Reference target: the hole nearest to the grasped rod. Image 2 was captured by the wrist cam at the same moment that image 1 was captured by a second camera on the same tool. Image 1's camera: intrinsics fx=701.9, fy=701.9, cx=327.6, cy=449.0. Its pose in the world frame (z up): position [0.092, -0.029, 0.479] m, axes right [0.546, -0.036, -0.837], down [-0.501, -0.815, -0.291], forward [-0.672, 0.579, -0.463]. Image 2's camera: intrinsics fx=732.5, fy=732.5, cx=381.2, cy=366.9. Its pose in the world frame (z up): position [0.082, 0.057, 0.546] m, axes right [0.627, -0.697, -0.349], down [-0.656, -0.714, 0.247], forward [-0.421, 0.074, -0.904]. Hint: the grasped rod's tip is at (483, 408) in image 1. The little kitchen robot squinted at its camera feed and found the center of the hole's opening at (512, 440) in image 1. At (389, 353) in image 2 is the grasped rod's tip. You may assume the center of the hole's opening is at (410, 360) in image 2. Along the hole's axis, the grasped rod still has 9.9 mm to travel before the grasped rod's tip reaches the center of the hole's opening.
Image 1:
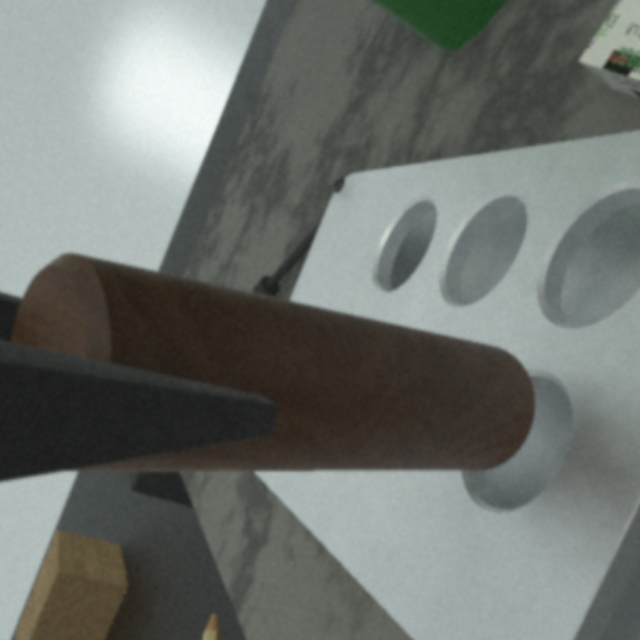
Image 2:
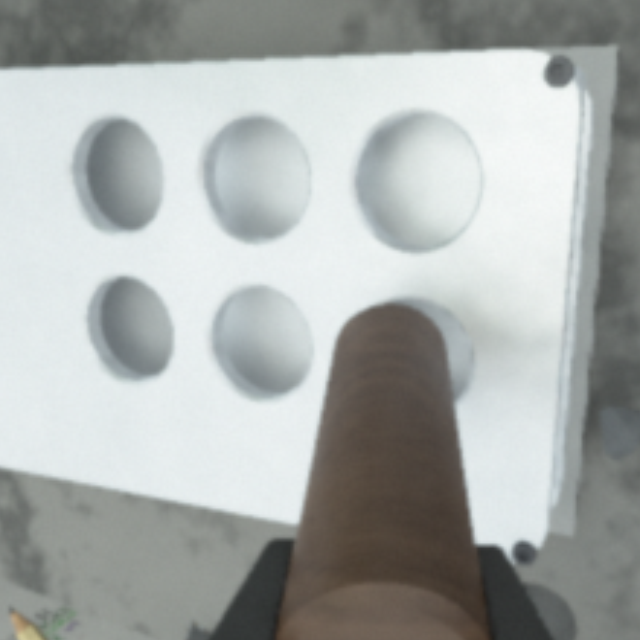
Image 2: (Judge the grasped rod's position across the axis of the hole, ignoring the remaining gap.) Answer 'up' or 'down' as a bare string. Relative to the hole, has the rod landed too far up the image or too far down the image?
up
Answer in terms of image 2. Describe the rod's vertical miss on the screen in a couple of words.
Too far up
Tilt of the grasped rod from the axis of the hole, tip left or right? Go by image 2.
left
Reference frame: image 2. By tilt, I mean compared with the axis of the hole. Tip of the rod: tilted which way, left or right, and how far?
19° to the left
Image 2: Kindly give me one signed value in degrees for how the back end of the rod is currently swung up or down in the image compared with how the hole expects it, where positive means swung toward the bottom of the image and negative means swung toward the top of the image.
+10°
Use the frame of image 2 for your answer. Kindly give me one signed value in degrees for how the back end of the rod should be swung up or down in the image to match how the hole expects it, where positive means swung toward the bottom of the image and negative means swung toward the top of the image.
-10°
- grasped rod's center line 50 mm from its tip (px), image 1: (327, 391)
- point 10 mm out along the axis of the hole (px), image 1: (481, 427)
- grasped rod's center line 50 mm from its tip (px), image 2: (387, 461)
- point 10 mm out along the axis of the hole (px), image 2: (397, 370)
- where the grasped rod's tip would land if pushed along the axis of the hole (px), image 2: (402, 344)
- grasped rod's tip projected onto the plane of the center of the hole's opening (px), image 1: (514, 421)
